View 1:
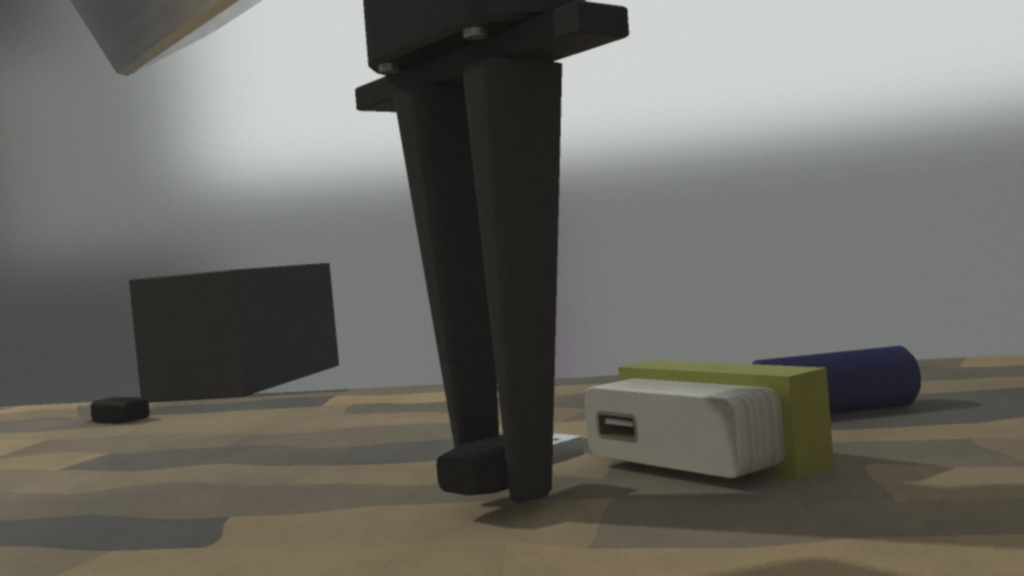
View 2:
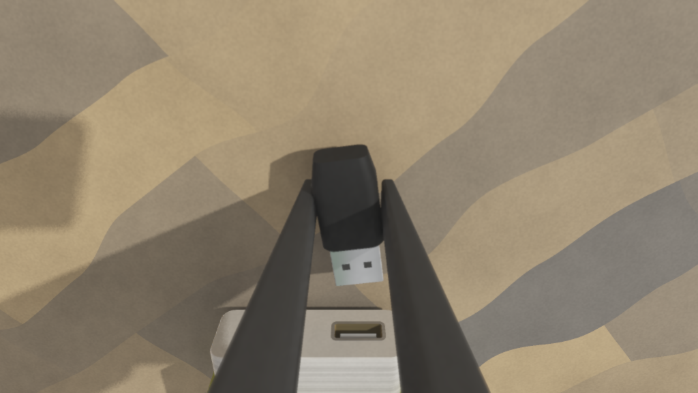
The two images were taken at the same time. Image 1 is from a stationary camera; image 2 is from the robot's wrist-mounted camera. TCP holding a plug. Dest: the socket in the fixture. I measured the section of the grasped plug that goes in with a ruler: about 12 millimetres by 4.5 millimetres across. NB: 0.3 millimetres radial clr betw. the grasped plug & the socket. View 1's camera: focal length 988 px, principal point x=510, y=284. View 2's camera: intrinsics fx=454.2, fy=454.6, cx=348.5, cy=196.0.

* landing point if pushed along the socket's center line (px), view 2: x=358, y=327
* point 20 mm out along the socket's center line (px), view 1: x=553, y=441
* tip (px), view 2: x=359, y=278
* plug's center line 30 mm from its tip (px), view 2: x=343, y=171
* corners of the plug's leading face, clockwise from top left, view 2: x=336, y=275, x=382, y=270, x=383, y=281, x=335, y=286
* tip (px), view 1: x=564, y=443

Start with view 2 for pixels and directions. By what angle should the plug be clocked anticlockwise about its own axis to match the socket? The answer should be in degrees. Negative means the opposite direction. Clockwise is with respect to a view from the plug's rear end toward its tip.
0

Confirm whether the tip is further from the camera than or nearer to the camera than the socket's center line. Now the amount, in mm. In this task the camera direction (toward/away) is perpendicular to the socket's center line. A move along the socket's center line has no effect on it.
further, 1 mm

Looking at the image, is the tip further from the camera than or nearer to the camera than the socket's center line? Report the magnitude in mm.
further, 1 mm
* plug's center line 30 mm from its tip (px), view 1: x=470, y=470
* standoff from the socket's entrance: 17 mm
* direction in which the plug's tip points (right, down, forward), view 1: [0.71, -0.08, 0.70]
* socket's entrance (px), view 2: x=358, y=330
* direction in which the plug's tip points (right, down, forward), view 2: [0.13, 0.87, 0.47]

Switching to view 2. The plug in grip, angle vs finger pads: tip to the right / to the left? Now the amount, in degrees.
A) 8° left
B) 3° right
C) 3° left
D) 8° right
D

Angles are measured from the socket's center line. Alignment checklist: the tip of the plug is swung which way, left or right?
right

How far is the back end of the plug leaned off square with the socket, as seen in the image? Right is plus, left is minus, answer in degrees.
-8°
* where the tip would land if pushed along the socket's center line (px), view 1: x=616, y=430
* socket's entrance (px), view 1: x=616, y=426

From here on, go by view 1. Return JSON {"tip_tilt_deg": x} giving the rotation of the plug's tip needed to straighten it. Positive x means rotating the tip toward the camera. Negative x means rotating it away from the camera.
{"tip_tilt_deg": 7}

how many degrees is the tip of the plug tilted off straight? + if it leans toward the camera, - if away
-7°
